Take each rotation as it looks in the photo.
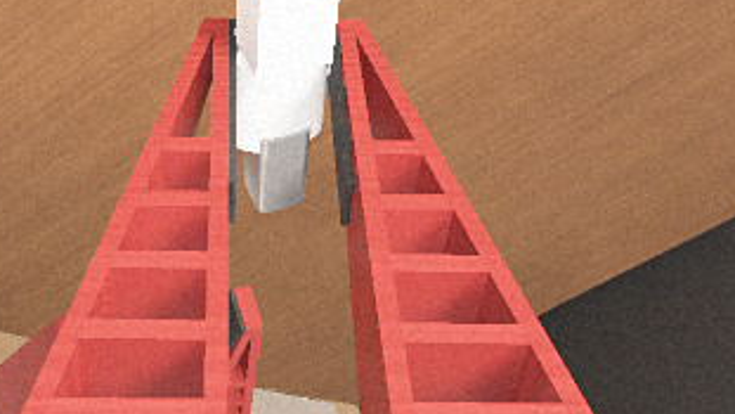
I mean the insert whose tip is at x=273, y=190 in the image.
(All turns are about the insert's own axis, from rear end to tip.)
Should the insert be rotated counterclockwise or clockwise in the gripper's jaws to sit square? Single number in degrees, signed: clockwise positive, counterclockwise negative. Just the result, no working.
20

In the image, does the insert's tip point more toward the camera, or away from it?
Away
